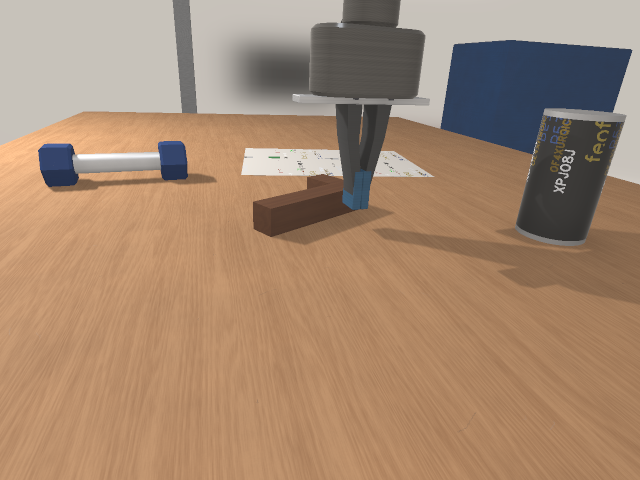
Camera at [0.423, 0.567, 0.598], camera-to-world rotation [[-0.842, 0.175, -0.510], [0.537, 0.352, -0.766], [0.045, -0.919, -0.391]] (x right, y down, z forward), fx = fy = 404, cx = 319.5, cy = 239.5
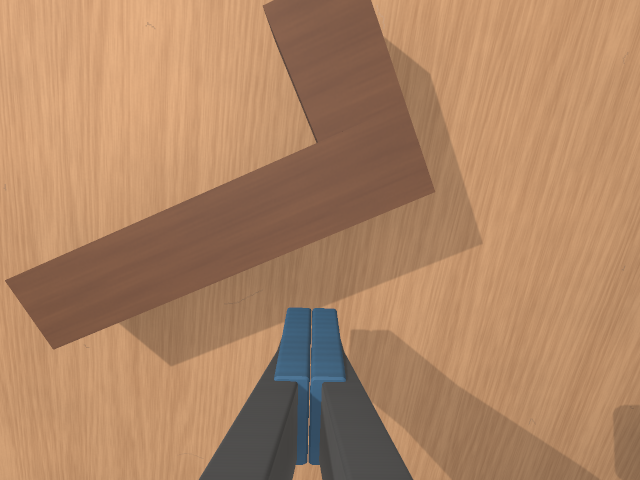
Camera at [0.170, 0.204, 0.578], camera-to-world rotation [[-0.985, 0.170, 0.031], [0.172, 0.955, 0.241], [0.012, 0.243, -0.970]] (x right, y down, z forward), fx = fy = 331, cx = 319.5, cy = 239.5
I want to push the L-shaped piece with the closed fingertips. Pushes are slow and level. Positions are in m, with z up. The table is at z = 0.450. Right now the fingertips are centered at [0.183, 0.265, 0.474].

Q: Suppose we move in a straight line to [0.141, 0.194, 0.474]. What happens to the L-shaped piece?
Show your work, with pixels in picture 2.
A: The push goes from [311, 341] to [407, 105].
In picture 2, it goes mostly up.
The center of mass is at [247, 196]. Projected to the push's height, it's at [241, 199].
The push's line passes right of the center of mass.
Pushing up, right of the center of mass, turns it counterclockwise.
Answer: It slides, and turns counterclockwise by about 25° (seen from above).

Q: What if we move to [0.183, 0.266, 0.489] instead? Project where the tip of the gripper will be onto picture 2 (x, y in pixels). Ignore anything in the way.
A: [310, 366]
